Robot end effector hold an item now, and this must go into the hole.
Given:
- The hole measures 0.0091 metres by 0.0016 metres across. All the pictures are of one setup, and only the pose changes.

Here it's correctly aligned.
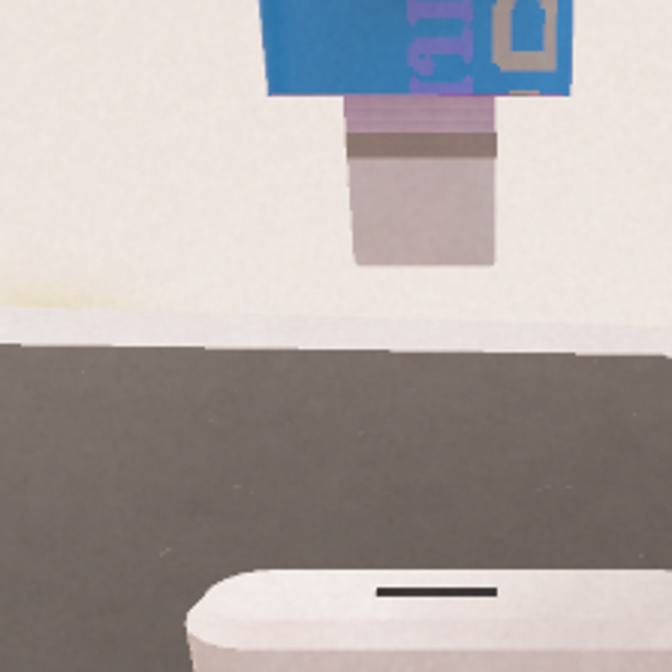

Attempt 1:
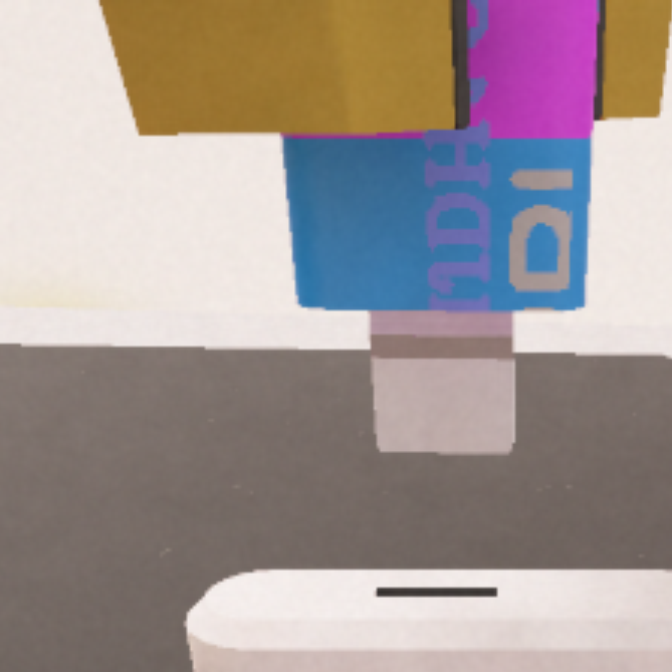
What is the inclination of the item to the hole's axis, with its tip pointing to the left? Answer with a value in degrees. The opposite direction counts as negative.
0
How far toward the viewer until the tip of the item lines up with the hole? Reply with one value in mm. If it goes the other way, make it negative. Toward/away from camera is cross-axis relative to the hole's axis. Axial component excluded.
-3.2
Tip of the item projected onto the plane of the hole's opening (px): (449, 609)
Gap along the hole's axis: 11.6 mm

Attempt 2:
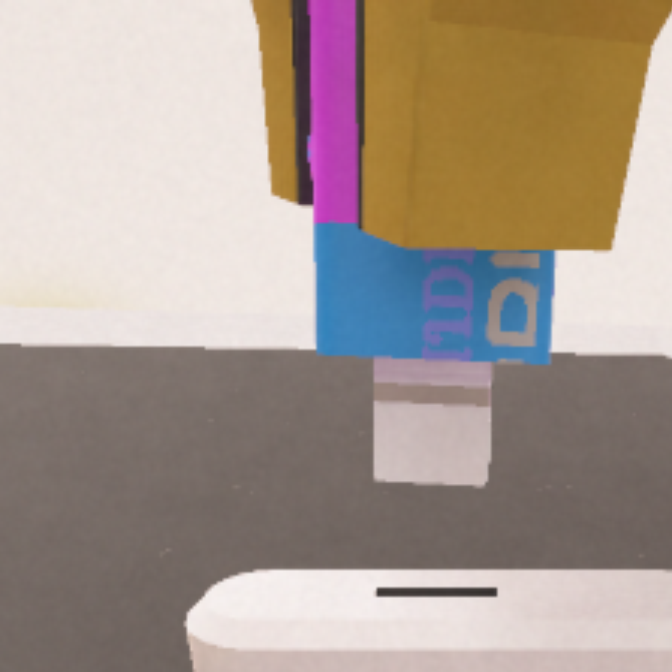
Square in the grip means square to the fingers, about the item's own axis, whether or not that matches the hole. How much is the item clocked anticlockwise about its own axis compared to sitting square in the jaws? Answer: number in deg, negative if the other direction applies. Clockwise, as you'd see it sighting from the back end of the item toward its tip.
-31
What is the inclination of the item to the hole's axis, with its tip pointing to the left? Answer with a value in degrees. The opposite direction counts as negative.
3
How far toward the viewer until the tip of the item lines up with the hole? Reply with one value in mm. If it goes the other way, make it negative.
8.4
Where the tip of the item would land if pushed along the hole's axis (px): (433, 549)
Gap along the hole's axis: 5.6 mm

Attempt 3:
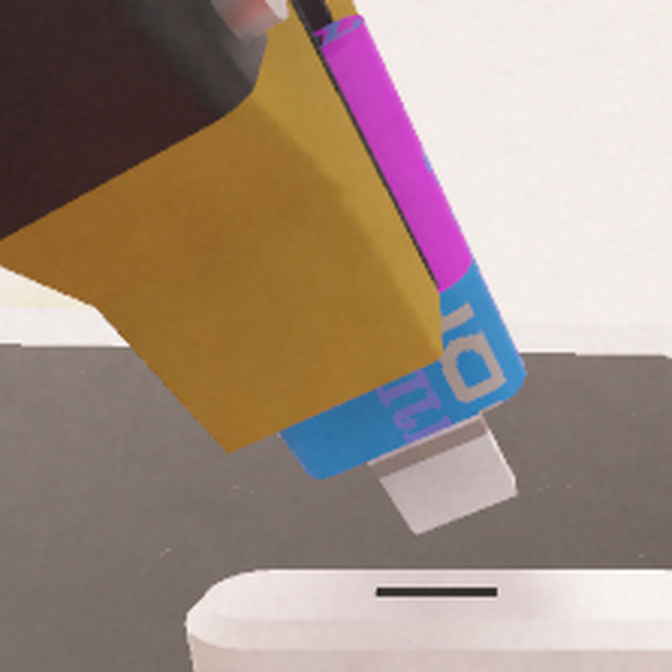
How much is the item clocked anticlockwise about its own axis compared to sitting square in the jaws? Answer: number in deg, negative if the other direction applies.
0
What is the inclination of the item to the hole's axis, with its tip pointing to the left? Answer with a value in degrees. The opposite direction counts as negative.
-25
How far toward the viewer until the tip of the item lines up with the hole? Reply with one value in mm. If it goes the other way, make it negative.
6.8
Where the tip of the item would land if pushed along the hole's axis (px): (466, 556)
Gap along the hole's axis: 3.9 mm
